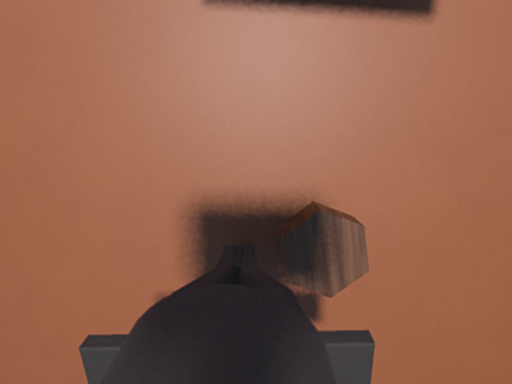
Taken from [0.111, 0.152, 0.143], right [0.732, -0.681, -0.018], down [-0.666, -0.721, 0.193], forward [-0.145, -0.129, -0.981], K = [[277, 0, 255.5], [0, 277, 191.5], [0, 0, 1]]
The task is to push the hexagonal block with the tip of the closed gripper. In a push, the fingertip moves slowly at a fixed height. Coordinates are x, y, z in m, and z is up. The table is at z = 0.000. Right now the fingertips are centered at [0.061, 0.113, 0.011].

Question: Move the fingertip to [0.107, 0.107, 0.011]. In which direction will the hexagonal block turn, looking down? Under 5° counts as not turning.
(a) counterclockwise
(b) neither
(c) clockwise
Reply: c

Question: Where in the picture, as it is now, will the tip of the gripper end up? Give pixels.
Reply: [317, 212]

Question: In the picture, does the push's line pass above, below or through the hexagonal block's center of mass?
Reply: Above it

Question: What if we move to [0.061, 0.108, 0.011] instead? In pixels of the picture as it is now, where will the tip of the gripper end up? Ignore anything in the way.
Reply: [246, 268]

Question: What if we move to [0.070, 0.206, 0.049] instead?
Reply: [56, 101]

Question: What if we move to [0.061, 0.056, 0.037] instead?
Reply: [323, 376]
